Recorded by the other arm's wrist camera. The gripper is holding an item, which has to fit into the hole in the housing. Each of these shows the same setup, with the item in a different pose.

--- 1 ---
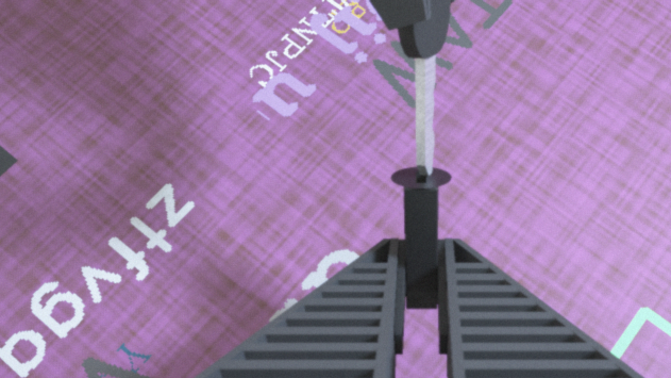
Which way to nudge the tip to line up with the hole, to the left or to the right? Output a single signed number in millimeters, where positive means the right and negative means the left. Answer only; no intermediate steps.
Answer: -1
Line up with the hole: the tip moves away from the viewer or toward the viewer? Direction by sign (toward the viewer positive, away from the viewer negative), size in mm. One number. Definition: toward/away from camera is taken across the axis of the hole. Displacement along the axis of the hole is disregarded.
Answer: 1
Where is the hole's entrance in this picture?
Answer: [421, 177]
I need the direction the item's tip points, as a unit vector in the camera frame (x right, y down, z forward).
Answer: [0.00, 0.87, 0.50]
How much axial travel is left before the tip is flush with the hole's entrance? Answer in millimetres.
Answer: 0 mm

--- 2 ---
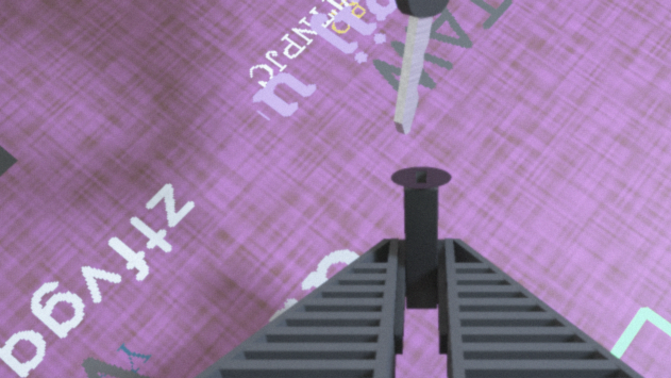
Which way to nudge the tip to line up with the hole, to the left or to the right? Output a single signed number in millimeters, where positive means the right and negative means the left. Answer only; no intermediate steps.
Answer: 4
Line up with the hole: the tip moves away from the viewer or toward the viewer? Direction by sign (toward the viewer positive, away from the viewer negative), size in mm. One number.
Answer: 8
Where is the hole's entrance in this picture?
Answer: [421, 177]
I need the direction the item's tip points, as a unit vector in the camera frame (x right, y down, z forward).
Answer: [-0.17, 0.82, 0.54]
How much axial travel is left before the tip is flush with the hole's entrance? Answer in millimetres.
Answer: 7 mm

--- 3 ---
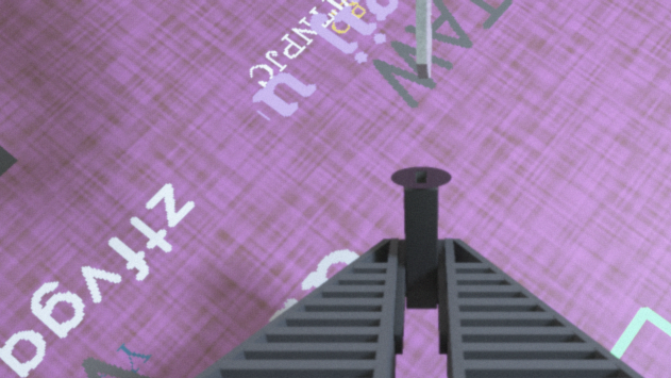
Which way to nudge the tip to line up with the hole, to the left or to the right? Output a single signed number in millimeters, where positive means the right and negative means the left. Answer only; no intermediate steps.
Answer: -1
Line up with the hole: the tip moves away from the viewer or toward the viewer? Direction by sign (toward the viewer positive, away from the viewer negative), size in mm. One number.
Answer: -5
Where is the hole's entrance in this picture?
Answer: [421, 177]
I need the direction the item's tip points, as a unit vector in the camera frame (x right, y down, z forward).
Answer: [0.00, 0.88, 0.47]
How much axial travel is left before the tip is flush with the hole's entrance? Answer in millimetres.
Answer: 21 mm
